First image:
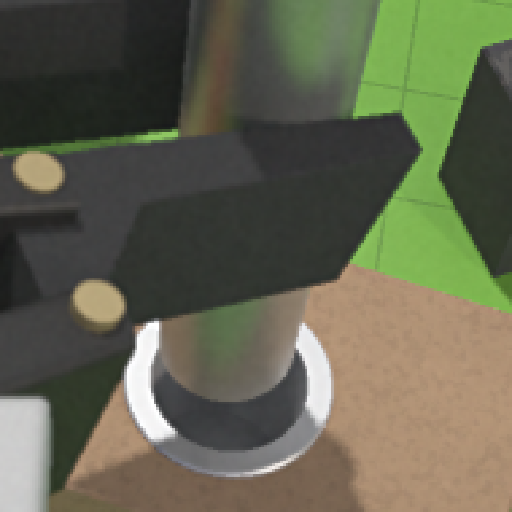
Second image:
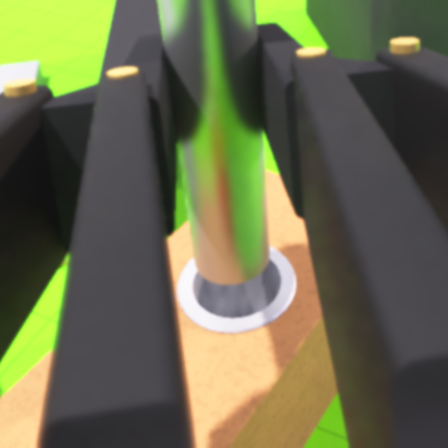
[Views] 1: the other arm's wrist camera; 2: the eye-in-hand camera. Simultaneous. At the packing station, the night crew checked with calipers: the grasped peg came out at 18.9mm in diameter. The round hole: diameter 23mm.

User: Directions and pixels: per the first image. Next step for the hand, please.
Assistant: It's lined up and straight, so slide it straight in.
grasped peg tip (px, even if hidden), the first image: [225, 347]
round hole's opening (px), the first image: [229, 380]
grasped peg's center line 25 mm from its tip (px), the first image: [242, 248]
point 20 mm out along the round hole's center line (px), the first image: [242, 307]
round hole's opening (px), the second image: [236, 281]
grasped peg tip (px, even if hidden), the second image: [232, 260]
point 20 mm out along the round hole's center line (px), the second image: [231, 224]
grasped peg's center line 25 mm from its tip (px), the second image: [224, 182]
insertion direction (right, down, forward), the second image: [0.03, 0.85, 0.52]
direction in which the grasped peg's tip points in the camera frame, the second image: [0.03, 0.85, 0.52]
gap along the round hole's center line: 9 mm
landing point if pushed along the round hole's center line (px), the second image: [235, 285]
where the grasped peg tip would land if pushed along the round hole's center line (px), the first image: [219, 379]
